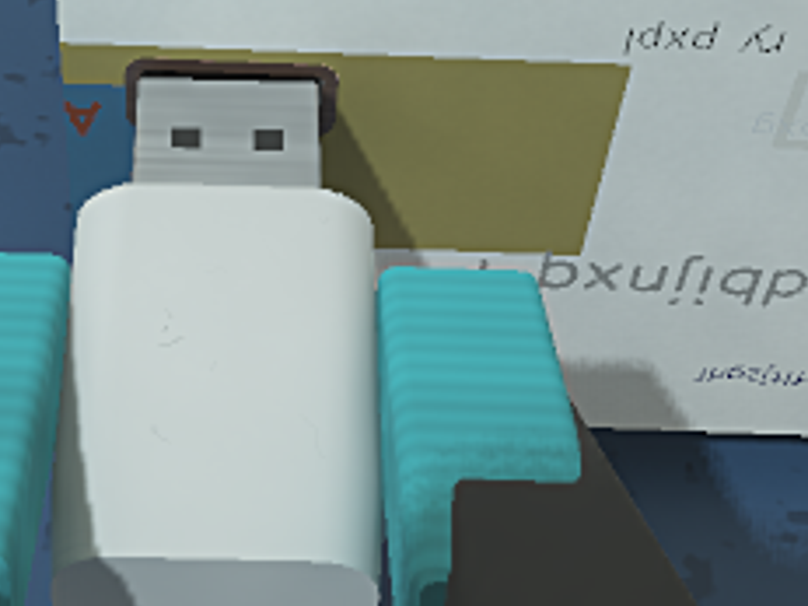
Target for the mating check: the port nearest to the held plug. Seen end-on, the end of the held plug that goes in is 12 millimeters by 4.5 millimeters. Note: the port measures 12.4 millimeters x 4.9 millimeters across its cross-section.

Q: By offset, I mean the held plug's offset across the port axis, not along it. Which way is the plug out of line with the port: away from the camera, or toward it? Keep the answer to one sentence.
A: It is out of line toward the camera.

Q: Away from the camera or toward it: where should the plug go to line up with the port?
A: Away from it
